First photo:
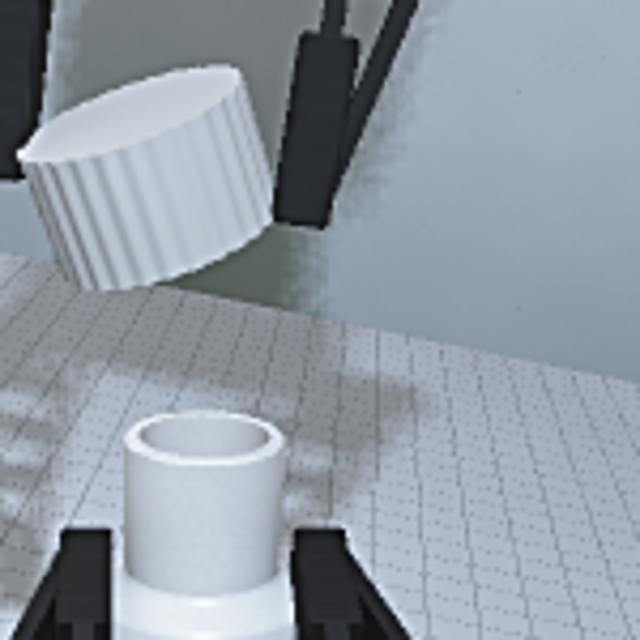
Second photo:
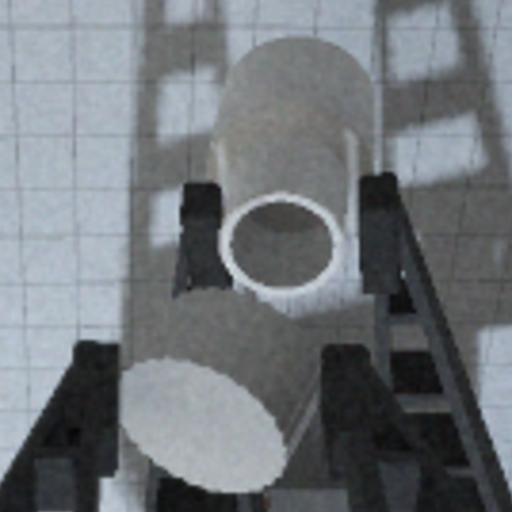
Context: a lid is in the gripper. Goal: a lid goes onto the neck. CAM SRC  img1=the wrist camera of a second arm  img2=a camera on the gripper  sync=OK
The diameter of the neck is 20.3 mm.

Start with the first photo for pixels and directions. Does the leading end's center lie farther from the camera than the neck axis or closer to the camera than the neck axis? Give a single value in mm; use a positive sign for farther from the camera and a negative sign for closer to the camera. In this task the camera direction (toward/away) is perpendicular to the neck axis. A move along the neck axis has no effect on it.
-3.1

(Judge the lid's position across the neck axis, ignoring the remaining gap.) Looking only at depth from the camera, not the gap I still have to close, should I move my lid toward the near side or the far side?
Toward the far side.

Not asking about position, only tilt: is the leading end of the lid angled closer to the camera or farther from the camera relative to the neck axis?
farther

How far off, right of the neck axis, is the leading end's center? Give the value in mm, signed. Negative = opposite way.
-4.6

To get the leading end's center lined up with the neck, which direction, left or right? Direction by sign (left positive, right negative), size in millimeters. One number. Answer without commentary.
-4.6
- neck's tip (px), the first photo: (204, 435)
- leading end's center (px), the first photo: (169, 238)
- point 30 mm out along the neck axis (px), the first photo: (209, 195)
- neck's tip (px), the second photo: (281, 246)
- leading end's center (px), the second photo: (240, 357)
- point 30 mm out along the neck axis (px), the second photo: (268, 358)
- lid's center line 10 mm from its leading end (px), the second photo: (213, 402)
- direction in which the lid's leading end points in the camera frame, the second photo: [0.43, -0.69, 0.59]
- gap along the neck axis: 25.5 mm
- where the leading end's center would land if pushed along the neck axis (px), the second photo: (253, 262)
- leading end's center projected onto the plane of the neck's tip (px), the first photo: (167, 443)
